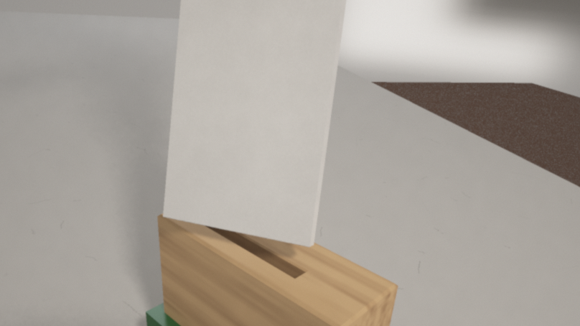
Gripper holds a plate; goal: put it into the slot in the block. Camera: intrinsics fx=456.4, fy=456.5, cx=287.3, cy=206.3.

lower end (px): x=234, y=230
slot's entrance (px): x=241, y=240
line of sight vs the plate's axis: 78°
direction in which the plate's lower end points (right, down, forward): [-0.12, 0.98, 0.15]
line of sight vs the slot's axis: 59°
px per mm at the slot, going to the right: 3.1
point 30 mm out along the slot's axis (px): x=243, y=152
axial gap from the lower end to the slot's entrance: 8 mm
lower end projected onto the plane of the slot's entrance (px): x=234, y=252
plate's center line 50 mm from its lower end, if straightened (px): x=236, y=57
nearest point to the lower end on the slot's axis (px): x=242, y=218
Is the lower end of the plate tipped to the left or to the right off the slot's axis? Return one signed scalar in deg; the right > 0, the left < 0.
-5
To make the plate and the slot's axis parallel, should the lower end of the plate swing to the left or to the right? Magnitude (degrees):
right, 5°
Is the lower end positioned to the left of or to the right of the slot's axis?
left
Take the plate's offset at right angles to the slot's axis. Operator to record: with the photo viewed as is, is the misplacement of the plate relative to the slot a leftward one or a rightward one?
Leftward
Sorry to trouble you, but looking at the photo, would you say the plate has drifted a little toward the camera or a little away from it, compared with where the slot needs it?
toward
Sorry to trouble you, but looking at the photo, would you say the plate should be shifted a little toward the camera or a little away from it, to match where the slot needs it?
away
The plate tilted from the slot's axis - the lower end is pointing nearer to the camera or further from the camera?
nearer
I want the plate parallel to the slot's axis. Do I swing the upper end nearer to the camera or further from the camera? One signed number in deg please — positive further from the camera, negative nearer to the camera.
-18
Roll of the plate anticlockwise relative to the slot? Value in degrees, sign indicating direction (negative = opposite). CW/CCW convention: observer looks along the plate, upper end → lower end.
+19
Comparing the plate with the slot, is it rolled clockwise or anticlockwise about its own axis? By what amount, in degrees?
anticlockwise, 19°
